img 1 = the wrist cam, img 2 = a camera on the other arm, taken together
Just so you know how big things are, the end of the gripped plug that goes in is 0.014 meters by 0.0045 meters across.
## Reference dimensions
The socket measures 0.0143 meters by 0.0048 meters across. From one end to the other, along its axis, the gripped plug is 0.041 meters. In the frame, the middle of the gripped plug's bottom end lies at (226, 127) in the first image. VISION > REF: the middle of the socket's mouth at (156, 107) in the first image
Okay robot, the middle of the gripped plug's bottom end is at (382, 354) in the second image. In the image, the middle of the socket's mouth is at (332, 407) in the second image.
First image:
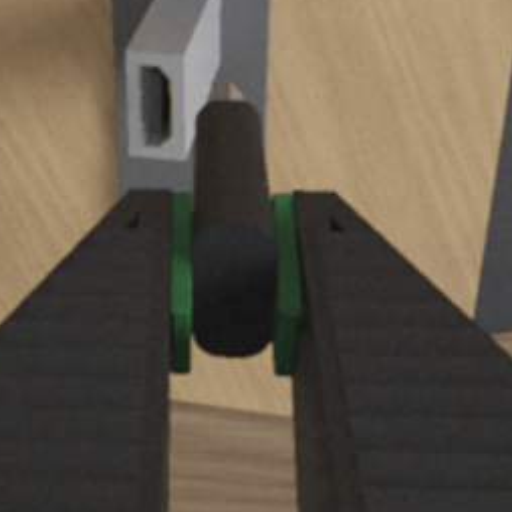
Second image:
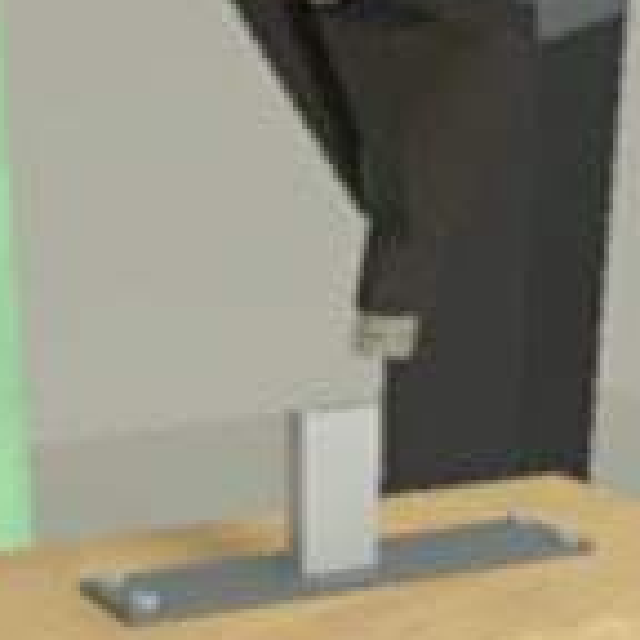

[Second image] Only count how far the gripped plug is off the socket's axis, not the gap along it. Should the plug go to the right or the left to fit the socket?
It should go to the left.

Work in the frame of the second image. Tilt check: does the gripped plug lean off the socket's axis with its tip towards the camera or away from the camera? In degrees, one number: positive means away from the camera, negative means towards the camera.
5

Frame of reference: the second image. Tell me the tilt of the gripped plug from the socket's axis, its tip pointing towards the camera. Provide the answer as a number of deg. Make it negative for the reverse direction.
-5

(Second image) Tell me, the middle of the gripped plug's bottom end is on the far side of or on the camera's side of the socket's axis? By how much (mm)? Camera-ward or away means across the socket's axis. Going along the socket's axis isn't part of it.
camera's side, 8.6 mm

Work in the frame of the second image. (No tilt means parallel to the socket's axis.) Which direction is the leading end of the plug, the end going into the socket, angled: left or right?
left
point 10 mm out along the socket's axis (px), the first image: (142, 139)
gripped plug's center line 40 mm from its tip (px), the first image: (232, 287)
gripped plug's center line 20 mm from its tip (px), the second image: (399, 259)
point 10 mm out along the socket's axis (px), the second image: (332, 362)
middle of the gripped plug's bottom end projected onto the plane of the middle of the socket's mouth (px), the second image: (380, 415)
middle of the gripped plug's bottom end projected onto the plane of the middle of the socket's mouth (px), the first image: (238, 85)

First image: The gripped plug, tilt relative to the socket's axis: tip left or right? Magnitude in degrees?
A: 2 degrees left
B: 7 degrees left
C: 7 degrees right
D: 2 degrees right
B

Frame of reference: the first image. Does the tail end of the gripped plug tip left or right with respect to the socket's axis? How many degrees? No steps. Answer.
right, 7 degrees
